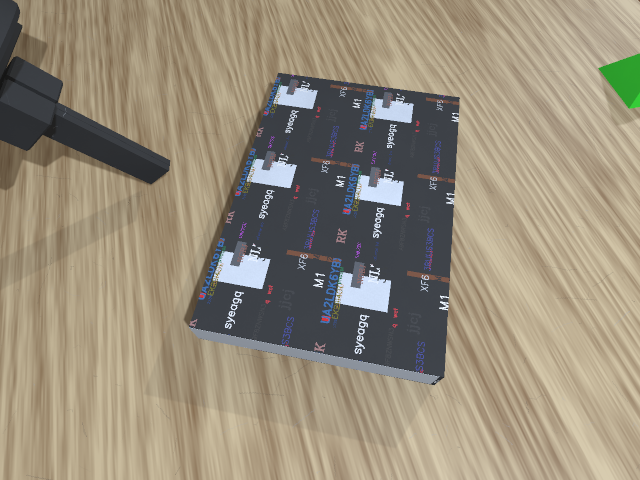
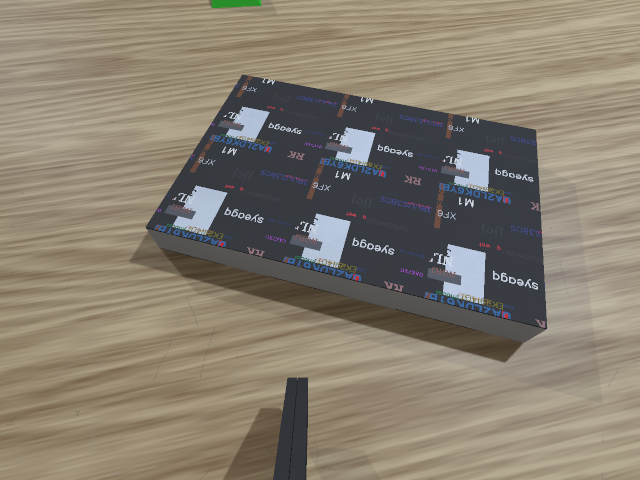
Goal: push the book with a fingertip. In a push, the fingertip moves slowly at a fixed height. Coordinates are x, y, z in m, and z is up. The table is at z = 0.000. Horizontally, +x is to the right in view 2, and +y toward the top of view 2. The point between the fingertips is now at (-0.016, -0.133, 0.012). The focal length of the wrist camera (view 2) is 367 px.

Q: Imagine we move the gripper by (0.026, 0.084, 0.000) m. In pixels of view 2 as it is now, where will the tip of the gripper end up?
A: (352, 223)

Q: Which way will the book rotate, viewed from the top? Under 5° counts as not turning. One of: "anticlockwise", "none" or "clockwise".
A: none

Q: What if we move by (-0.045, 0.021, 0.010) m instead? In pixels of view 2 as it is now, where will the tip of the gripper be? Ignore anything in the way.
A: (185, 338)

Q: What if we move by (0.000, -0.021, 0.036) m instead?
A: (290, 464)

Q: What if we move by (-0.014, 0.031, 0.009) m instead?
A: (265, 317)
